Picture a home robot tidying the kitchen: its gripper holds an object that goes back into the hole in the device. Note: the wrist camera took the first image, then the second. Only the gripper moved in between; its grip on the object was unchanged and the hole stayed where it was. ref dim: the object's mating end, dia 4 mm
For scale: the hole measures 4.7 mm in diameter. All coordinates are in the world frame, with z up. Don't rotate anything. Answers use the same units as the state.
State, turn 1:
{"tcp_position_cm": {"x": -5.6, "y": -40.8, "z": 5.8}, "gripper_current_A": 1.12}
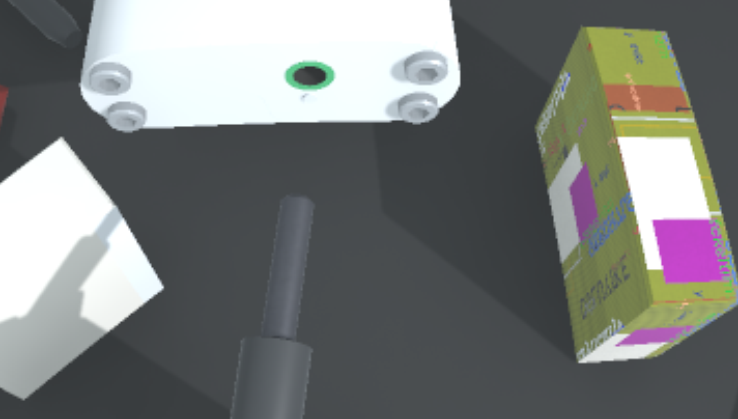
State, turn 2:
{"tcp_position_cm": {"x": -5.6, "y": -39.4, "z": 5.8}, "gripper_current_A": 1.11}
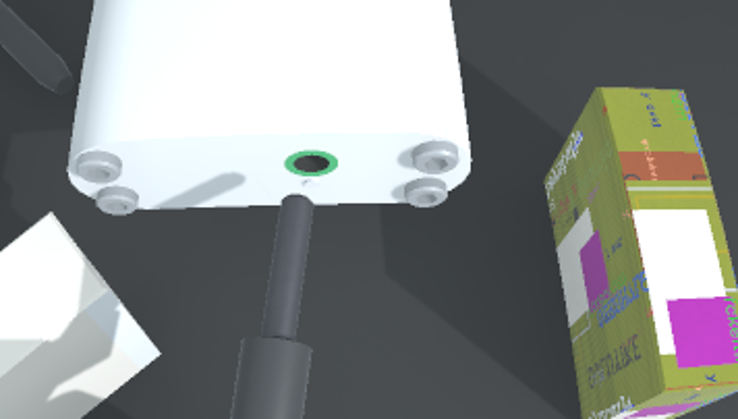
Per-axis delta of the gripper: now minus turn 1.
{"x": 0.0, "y": 1.4, "z": 0.0}
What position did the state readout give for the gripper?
{"x": -5.6, "y": -39.4, "z": 5.8}
